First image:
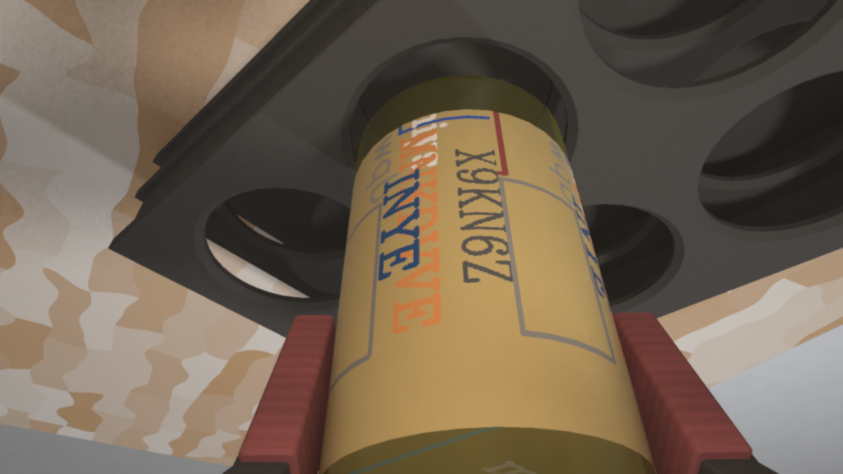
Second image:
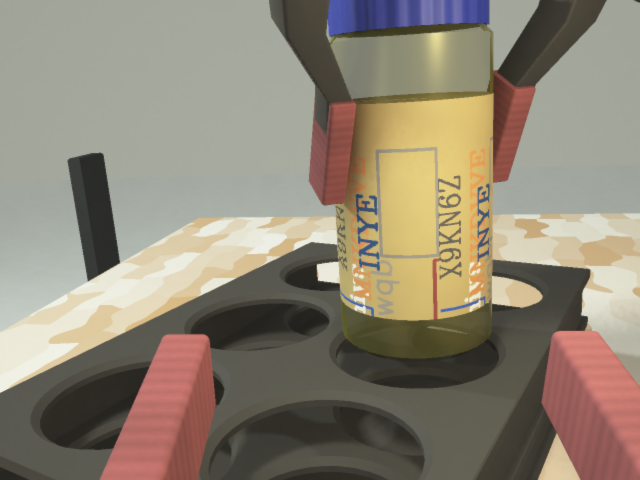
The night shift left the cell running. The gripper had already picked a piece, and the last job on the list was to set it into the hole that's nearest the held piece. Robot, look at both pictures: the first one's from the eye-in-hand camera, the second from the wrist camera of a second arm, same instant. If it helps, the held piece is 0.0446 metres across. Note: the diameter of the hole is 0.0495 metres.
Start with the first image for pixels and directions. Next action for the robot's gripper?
It's lined up and straight, so guide it straight in.
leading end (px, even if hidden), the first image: (459, 159)
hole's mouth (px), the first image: (458, 147)
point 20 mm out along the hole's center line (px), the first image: (462, 209)
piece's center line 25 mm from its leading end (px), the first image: (465, 244)
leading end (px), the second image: (416, 331)
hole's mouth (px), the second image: (415, 346)
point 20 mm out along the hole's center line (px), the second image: (414, 284)
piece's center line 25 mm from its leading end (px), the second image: (413, 253)
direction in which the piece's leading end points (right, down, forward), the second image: [0.07, 0.96, 0.26]
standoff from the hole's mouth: 5.0 mm
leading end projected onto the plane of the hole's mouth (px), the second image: (416, 346)
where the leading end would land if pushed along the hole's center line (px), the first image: (458, 145)
